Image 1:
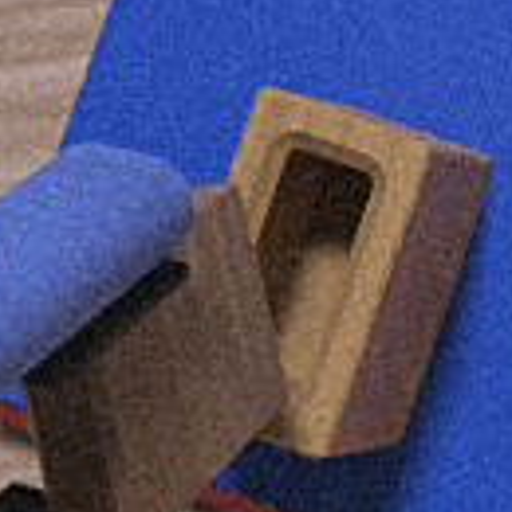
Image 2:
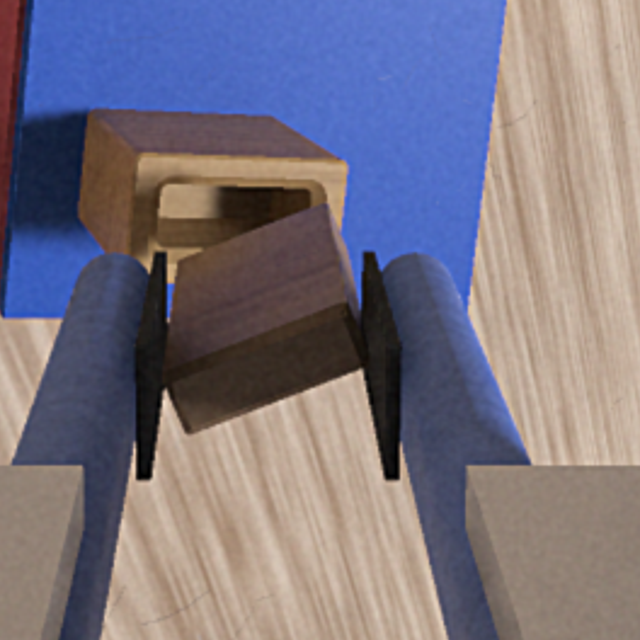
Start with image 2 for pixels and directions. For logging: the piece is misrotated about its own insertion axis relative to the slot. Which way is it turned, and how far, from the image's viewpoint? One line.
counterclockwise 28.5 degrees
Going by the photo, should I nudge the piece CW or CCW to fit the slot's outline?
Nudge it 28.5° CW.
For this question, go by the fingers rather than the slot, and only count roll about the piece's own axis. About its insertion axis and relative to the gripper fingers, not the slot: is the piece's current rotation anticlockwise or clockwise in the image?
anticlockwise
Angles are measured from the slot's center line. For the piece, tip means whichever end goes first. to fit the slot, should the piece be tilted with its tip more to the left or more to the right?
left
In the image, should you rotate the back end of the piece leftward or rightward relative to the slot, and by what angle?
Rightward, 18.4°
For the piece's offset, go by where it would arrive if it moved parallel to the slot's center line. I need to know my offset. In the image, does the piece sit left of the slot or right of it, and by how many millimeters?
Left of it, 1.9 mm
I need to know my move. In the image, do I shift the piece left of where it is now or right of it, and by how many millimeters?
Right of it, 1.9 mm
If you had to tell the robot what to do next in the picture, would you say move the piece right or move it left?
I'd say move it right.
